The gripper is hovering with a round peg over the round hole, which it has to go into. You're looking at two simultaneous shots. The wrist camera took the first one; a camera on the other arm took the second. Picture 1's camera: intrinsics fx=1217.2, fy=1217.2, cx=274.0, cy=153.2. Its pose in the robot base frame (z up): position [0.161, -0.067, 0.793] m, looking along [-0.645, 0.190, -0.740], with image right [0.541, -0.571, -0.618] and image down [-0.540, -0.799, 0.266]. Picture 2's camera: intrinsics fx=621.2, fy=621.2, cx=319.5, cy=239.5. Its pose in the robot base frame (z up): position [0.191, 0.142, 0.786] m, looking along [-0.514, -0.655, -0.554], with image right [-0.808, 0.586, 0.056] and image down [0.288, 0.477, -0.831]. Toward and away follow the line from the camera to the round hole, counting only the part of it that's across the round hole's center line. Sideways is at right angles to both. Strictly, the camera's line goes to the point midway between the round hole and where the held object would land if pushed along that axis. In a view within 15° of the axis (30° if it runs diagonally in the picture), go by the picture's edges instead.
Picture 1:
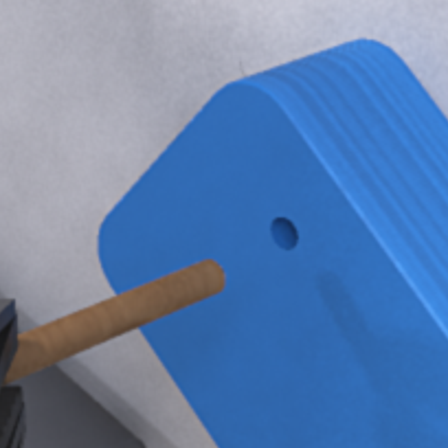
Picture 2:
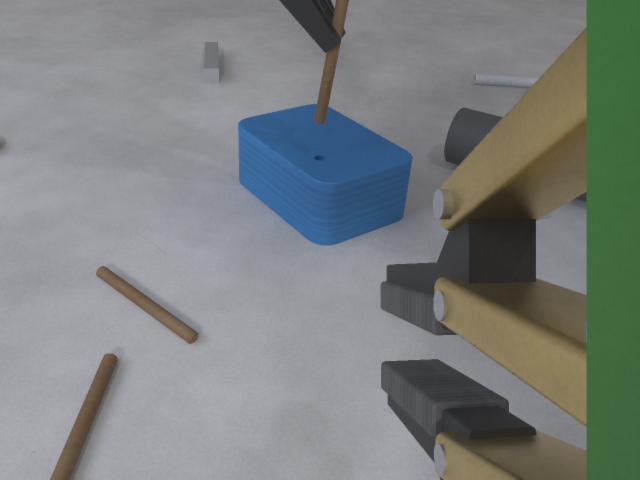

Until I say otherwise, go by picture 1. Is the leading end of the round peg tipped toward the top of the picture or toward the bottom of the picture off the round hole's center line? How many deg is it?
3.9 degrees down
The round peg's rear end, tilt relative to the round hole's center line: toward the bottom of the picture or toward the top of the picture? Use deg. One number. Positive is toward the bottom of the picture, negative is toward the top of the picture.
-3.9
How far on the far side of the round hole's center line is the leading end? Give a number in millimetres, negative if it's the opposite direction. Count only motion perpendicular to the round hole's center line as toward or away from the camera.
-0.9
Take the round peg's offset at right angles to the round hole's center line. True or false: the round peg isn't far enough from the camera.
True
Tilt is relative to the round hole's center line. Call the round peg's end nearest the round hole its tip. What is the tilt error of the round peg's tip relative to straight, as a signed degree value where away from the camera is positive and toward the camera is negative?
-5.8°
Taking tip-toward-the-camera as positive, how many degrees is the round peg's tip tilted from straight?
5.8 degrees
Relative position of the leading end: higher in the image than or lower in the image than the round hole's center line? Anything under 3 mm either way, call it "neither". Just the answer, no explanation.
neither
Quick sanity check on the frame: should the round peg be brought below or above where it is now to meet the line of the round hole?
Above
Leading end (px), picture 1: (217, 274)
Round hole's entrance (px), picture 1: (284, 233)
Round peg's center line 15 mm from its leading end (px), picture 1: (124, 312)
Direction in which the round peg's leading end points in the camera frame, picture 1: [0.71, -0.24, 0.66]
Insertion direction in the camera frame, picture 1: [0.62, -0.27, 0.74]
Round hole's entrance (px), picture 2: (319, 158)
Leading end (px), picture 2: (319, 123)
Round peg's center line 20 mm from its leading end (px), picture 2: (328, 75)
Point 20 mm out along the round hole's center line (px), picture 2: (322, 112)
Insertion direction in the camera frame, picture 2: [-0.06, 0.83, 0.55]
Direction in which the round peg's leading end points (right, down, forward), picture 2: [-0.18, 0.81, 0.56]
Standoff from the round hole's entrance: 15.5 mm
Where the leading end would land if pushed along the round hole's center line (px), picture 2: (317, 157)
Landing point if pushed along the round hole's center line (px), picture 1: (290, 235)
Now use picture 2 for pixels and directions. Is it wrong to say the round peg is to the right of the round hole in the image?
Yes
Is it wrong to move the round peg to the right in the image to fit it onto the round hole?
No
